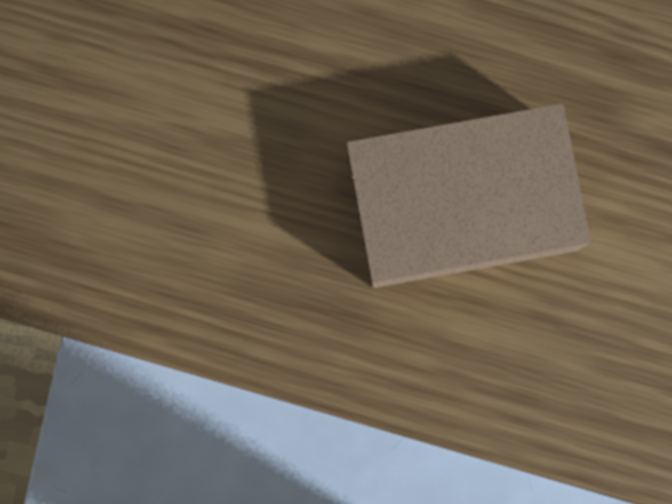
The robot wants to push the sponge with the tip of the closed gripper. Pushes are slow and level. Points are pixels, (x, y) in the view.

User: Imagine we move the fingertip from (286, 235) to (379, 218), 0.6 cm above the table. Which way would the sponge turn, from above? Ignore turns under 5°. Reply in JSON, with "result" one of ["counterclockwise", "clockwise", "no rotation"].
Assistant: {"result": "no rotation"}

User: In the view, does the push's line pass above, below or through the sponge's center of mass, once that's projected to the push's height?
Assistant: Through it

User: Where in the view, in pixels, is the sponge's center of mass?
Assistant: (465, 198)

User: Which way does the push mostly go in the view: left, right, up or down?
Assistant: right
